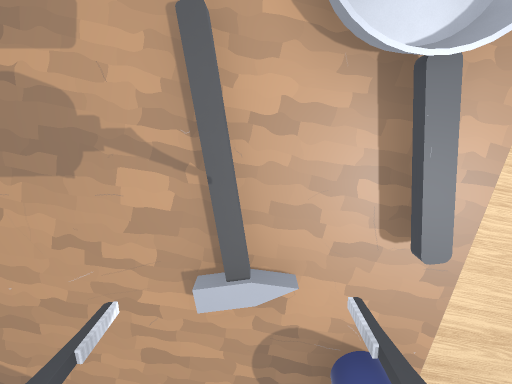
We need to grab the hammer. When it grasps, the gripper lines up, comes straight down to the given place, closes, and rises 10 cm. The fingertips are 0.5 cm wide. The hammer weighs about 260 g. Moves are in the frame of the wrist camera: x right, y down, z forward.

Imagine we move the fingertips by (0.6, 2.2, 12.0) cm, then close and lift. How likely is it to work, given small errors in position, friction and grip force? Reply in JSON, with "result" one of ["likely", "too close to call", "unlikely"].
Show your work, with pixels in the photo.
Open fingertips: (199, 273) and (306, 271)
Their height above the table: 1.0 cm
Way in: clear.
The fingers overlap it by 0.5 cm from their tips.
Width at the pads: 1.9 cm
Once gripped, the pads press on it about 5° from head-on.
Weight: about 260 g
Center of mass: (234, 272), 0.1 cm horizontally from the middle of where it's gripped
The pads can hold that.
Answer: {"result": "likely"}

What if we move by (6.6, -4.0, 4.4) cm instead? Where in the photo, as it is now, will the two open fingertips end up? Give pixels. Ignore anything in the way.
(283, 198) and (444, 194)

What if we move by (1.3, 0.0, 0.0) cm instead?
(153, 306) and (382, 301)

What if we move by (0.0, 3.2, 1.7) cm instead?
(137, 363) and (334, 360)

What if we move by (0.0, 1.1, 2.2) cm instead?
(142, 310) and (331, 306)
